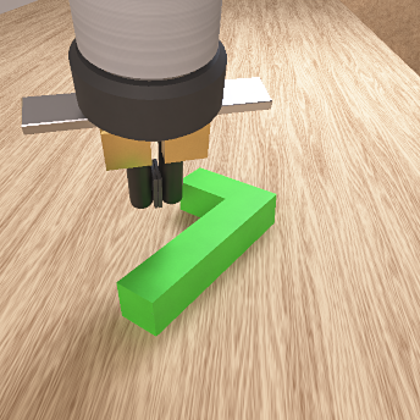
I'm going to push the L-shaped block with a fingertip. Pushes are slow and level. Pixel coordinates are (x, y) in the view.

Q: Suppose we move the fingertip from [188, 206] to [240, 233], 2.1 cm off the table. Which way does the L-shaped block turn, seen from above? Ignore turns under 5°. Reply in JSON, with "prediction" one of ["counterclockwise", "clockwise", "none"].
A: {"prediction": "clockwise"}
